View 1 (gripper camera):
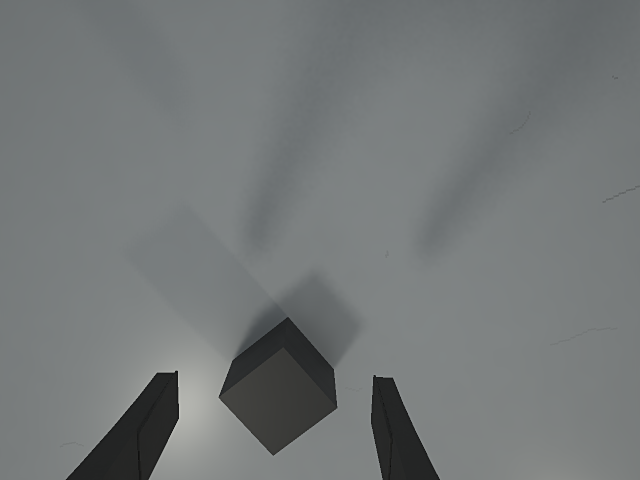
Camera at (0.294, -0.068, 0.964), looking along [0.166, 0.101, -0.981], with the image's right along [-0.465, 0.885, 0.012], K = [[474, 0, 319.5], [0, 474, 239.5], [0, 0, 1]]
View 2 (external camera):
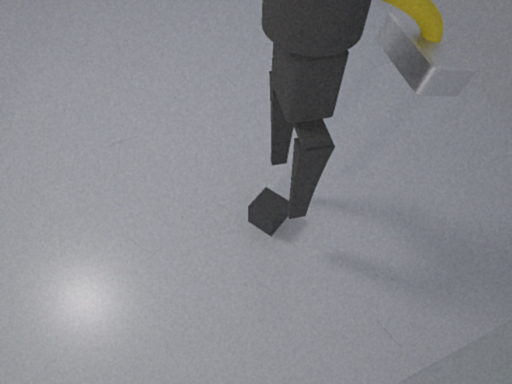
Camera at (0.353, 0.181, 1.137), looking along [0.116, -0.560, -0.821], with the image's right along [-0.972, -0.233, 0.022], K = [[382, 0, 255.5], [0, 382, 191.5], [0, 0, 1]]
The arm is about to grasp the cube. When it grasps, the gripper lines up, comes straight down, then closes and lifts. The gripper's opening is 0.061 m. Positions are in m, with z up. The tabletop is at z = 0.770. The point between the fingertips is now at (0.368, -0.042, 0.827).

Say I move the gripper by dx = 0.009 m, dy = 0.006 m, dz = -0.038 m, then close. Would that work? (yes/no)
yes
